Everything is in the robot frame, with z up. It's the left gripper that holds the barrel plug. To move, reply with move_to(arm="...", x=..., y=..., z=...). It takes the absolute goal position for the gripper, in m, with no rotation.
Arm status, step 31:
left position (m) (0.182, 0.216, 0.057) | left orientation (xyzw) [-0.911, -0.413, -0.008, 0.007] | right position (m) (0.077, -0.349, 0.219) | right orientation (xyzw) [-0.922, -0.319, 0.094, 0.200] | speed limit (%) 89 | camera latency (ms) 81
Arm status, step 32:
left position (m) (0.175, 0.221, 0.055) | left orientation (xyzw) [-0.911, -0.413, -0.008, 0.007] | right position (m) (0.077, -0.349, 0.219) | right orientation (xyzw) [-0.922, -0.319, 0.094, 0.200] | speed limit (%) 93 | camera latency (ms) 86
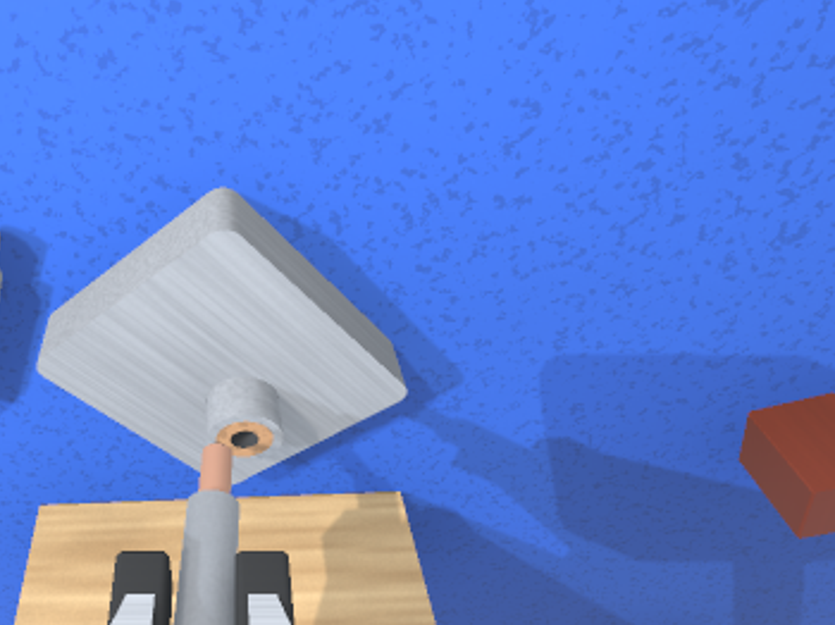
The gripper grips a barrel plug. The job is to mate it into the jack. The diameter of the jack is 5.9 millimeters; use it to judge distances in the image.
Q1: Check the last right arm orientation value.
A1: [-0.922, -0.319, 0.094, 0.200]
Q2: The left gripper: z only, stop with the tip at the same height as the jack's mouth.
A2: move_to(arm="left", x=0.175, y=0.221, z=0.046)
